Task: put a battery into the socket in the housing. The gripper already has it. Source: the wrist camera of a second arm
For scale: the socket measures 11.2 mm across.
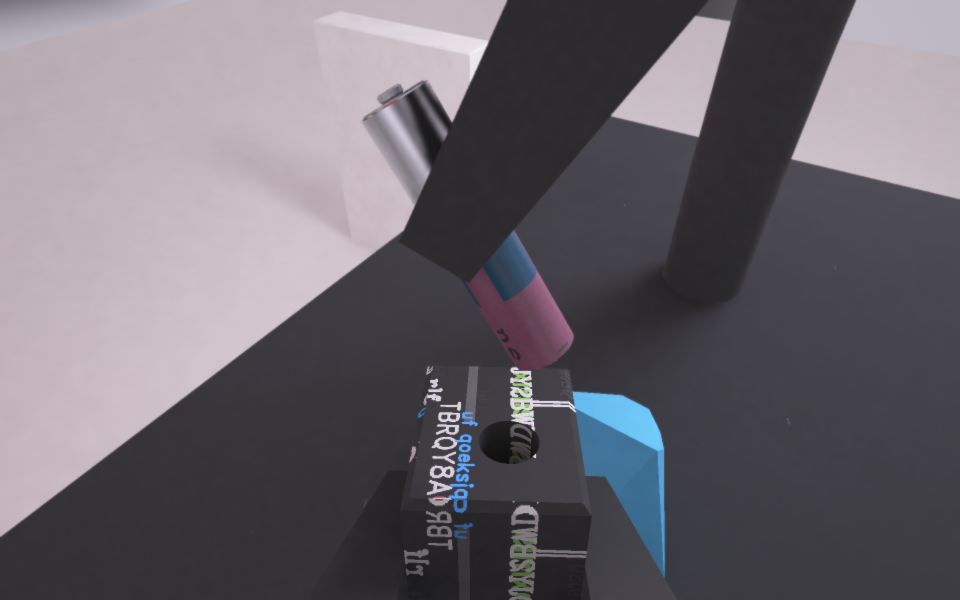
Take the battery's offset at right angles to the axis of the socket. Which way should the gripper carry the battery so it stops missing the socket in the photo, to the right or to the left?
It should carry it to the left.
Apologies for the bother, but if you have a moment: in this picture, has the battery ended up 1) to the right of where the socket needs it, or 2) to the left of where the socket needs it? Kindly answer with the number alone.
1
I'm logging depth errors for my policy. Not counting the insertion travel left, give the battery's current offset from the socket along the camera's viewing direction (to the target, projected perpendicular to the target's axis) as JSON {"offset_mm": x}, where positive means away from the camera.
{"offset_mm": -3}
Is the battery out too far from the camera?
No
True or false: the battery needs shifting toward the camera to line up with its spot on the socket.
False
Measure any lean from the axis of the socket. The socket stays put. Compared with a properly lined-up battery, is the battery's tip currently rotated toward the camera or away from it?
The tip is rotated 3° toward the camera.
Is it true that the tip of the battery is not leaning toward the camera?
No
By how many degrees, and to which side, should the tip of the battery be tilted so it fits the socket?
30° to the left
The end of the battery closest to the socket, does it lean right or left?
It leans right.
